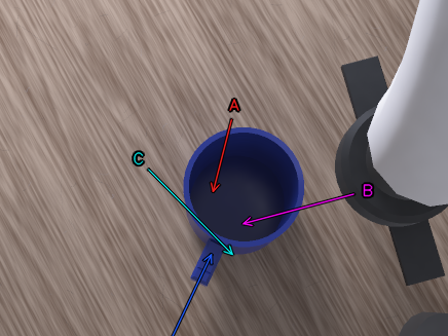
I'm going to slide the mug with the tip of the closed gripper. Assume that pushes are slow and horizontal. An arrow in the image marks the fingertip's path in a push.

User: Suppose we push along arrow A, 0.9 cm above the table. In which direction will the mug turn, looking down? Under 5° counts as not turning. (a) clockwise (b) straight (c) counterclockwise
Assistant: c

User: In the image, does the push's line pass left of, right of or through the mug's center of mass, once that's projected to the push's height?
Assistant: Left of it

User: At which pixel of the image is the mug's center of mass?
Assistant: (235, 204)

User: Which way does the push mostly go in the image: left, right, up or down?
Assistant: down

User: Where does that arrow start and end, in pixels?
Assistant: From (231, 119) to (213, 191)
